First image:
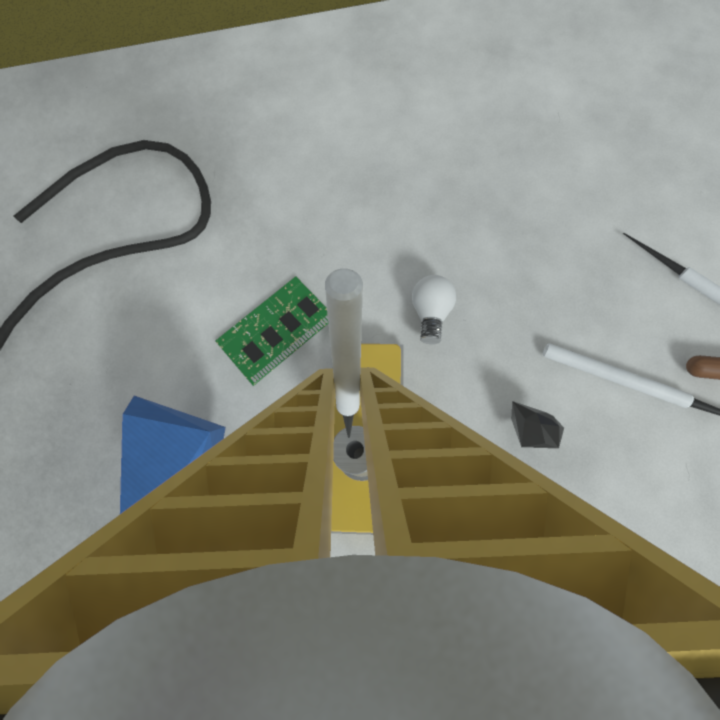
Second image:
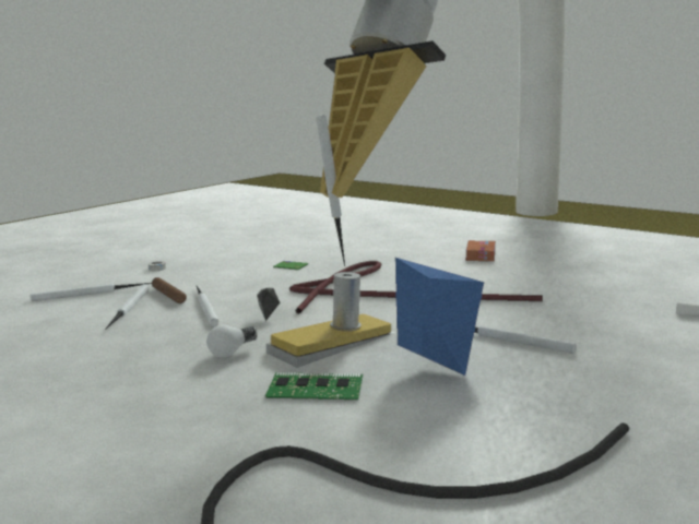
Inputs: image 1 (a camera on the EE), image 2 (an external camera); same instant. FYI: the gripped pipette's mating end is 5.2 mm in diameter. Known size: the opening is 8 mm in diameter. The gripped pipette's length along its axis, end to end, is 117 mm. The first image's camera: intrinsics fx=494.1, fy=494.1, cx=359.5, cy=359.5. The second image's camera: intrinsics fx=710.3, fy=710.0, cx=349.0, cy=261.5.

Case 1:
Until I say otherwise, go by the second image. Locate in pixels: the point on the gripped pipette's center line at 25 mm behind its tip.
(339, 235)
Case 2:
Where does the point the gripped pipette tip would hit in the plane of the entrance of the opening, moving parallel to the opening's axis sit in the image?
(344, 276)
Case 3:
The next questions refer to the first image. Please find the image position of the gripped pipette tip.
(348, 436)
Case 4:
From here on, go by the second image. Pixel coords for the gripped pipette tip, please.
(344, 265)
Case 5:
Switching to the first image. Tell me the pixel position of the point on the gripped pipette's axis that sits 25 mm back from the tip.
(348, 418)
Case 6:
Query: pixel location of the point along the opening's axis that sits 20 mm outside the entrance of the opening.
(350, 445)
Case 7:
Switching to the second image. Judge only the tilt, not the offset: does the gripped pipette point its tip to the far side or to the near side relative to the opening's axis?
Far side
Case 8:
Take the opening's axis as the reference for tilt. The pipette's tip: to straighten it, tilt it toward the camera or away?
Toward, by 3.1°.
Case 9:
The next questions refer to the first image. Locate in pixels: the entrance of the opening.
(354, 449)
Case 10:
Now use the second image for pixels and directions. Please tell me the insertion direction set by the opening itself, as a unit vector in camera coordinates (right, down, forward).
[-0.03, 0.98, 0.21]
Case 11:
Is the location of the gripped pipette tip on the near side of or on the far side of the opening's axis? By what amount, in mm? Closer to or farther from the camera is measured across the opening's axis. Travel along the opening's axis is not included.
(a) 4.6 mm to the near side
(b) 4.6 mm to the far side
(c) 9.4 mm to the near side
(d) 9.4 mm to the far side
a
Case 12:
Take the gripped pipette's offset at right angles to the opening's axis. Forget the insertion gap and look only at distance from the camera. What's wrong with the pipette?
Too close to the camera.
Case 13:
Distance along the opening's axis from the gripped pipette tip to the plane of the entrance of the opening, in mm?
8.5 mm
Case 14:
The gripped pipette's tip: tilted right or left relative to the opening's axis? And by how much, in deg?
10.6° right
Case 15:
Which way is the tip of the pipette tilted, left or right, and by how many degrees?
Right, 10.6 degrees
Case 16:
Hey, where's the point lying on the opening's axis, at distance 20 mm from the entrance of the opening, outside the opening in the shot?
(348, 250)
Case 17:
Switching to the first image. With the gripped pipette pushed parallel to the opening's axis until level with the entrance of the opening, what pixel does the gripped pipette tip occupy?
(350, 438)
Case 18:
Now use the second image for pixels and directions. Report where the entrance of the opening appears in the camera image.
(347, 275)
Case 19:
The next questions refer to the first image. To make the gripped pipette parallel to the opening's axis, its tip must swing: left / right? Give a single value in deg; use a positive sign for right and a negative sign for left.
4.9
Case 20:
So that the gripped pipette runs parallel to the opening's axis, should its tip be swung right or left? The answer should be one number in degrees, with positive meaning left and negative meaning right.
-4.9
